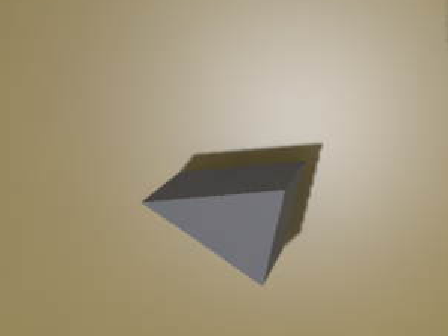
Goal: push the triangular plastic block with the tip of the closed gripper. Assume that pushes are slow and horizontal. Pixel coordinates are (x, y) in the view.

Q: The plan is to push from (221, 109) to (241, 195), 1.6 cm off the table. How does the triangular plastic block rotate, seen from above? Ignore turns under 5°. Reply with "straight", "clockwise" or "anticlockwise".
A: straight
